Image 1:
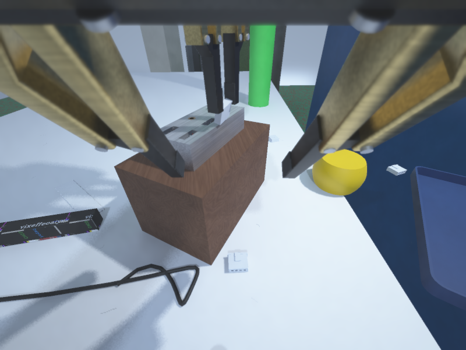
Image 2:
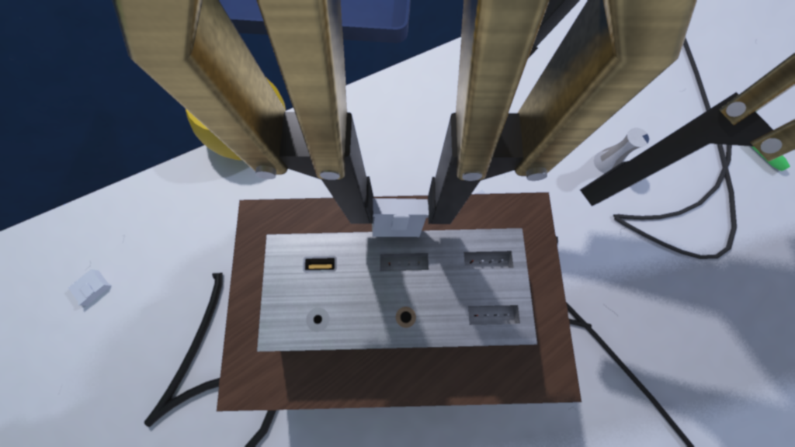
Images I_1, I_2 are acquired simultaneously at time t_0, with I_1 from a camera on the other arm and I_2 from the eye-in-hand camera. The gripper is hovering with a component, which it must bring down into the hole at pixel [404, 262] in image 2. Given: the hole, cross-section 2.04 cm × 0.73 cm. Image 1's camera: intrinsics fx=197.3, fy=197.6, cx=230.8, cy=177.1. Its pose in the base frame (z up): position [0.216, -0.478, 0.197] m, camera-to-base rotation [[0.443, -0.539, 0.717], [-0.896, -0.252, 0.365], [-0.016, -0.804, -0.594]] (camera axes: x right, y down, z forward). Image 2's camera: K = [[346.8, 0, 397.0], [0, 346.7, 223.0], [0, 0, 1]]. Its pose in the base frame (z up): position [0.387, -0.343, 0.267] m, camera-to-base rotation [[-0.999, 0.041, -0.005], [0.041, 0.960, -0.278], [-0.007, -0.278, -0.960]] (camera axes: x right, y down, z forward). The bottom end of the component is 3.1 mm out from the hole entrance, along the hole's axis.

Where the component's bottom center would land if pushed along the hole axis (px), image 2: (395, 232)

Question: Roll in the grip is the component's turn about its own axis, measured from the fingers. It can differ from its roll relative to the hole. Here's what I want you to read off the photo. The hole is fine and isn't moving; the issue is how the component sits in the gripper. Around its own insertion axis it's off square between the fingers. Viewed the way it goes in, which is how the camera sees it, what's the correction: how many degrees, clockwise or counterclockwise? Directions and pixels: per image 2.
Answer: 4 degrees clockwise

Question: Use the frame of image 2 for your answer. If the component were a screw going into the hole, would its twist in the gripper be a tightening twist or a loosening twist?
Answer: It would be a loosening twist of 4 degrees.

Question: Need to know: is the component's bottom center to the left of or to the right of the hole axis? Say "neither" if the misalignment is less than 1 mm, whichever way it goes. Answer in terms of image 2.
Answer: Left

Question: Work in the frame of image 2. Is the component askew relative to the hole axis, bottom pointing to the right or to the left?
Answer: Left

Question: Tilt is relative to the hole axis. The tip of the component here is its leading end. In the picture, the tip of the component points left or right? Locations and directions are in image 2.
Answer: left
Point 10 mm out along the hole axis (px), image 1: (208, 111)
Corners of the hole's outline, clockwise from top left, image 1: (200, 124), (211, 117), (217, 118), (207, 125)
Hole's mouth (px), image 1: (209, 121)

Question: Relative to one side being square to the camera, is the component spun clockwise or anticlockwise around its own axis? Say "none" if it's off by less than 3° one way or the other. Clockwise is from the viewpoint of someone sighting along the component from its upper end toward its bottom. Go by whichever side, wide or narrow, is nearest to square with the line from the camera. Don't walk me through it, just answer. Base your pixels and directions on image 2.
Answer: Anticlockwise

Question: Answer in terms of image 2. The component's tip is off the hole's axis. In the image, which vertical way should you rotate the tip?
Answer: Up

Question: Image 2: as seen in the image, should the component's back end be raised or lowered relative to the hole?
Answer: it should be lowered.
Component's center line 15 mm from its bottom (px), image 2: (400, 210)
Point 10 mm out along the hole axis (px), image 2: (404, 257)
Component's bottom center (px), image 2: (395, 230)
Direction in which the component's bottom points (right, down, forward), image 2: [-0.12, 0.53, 0.84]
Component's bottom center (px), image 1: (221, 119)

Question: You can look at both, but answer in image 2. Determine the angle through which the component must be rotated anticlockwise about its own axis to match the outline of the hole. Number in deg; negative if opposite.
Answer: -1

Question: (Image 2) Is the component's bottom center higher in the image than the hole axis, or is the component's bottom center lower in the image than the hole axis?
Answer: Higher

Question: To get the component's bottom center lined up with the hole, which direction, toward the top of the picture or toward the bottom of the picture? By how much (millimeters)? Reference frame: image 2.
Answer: Down, 13.0 mm
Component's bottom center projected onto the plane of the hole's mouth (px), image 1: (221, 122)

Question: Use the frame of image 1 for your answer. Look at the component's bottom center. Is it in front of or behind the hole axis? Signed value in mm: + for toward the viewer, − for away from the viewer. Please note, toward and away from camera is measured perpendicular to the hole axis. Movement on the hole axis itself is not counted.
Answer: 4.2

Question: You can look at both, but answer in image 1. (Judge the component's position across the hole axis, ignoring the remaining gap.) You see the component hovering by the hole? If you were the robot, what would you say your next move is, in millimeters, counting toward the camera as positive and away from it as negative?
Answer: -4.2 mm

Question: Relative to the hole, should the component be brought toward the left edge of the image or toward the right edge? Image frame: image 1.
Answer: It should be brought toward the left edge.
